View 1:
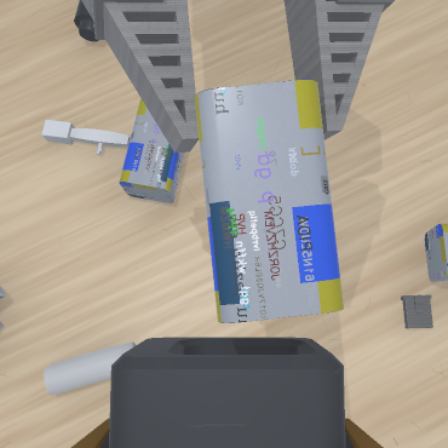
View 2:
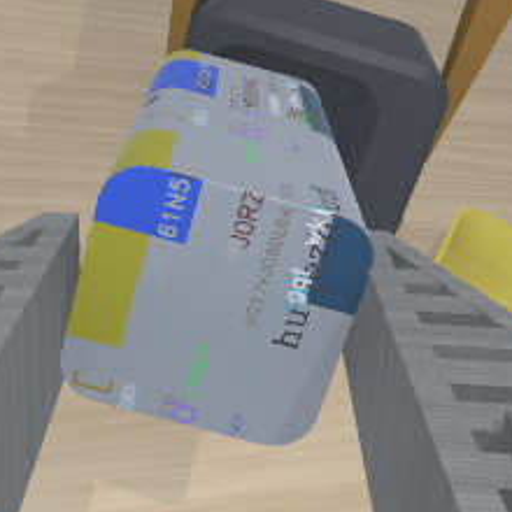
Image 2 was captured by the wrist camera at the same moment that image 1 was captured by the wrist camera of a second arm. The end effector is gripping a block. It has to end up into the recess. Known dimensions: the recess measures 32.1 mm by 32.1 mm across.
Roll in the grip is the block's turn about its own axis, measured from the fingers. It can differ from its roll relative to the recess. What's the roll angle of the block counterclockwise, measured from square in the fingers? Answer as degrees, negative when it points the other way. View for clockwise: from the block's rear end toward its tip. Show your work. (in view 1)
Across its tip, its midline runs from (218, 316) to (335, 303)
Square in the fingers, that would run from (219, 317) to (331, 302)
So it's rolled about 13° clockwise
Answer: -13
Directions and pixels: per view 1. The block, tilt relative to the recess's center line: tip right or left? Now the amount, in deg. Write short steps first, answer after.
Tip at (276, 309)
50 mm back along its center line: (256, 121)
If it were straight, that would be at (275, 123)
The difference has a component of 19.1 px left
At about 3.72 px/mm, that's 19.1 / 3.72 = 5.1 mm
Its rear end leans asin(5.1 / 50) = 6° that way, so its tip points right
Answer: right, 6°
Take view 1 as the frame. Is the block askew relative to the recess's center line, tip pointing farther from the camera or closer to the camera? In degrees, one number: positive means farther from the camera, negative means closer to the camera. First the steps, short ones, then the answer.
Tip at (276, 309)
50 mm back along its center line: (256, 121)
If it were straight, that would be at (275, 123)
The difference has a component of 4.2 px closer to the camera
At about 1.14 px/mm, that's 4.2 / 1.14 = 3.7 mm
Its rear end leans asin(3.7 / 50) = 4° that way, so its tip points farther from the camera
Answer: 4
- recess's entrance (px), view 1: (241, 345)
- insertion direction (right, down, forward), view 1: [0.00, 0.99, -0.13]
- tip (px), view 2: (224, 140)
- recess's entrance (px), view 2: (273, 142)
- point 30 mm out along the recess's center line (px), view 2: (258, 214)
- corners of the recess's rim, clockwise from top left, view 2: (218, 45), (378, 94), (326, 233), (178, 185)
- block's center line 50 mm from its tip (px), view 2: (213, 287)
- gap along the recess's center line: 9.2 mm
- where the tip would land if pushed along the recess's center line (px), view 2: (231, 122)
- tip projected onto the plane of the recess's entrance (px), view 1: (277, 346)
